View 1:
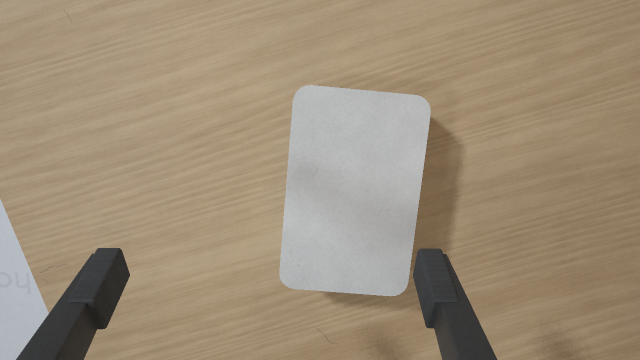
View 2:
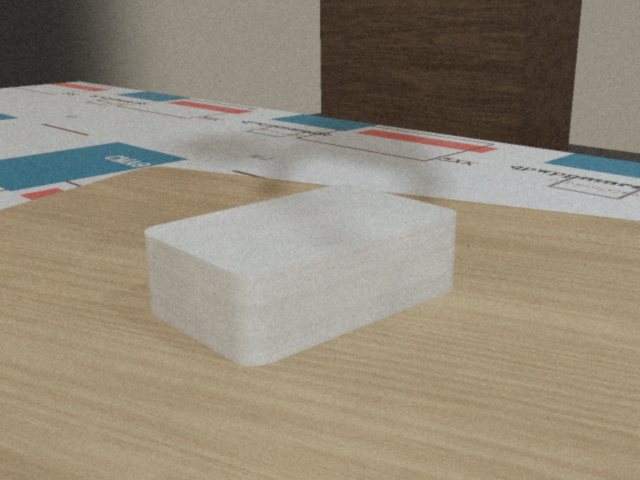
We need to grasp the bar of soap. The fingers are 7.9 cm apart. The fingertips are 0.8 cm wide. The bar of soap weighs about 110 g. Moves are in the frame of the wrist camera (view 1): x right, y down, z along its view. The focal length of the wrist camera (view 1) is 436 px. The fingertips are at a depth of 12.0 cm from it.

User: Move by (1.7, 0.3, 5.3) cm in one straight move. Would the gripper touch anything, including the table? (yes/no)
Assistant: no
